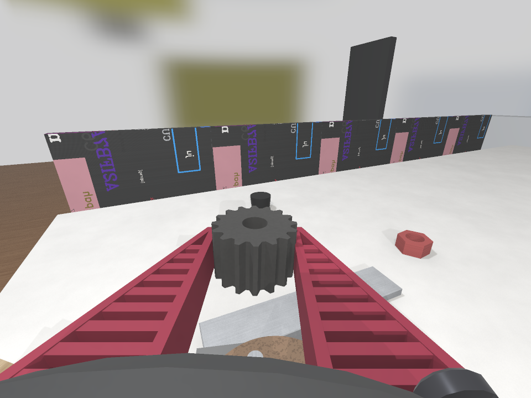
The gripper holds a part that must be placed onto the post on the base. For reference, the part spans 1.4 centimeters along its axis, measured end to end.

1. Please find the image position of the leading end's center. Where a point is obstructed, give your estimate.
[254, 266]

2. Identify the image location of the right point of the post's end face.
[263, 357]

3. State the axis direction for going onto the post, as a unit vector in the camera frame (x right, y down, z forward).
[0.00, 0.92, 0.39]

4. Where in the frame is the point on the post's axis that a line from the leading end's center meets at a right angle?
[251, 267]

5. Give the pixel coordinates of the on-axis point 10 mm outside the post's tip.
[254, 338]

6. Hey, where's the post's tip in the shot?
[255, 358]

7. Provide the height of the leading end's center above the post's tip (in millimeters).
39 mm

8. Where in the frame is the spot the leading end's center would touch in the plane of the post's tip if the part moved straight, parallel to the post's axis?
[256, 357]

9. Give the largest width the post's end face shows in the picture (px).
17 px

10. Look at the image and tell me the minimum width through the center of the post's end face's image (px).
16 px

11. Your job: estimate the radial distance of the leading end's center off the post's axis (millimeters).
1 mm
